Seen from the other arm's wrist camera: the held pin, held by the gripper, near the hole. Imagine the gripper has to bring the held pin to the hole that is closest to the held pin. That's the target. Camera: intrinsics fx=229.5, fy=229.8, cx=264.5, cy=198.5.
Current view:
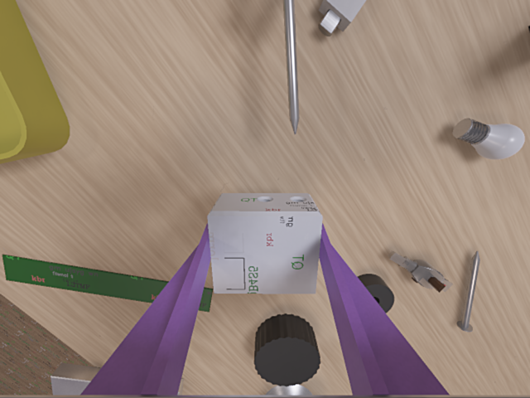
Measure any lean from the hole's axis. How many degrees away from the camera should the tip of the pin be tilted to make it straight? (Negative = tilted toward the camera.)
3°

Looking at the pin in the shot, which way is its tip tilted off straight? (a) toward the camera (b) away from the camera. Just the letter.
a

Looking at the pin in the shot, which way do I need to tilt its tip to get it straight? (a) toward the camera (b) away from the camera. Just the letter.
b

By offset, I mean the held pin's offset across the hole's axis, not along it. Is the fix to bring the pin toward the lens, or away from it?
Toward the lens, 3.0 mm.

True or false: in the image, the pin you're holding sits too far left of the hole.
True

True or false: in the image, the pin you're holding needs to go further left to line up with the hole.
False

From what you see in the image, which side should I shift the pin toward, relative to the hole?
The right

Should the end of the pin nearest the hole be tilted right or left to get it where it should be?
left

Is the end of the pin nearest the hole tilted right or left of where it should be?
right
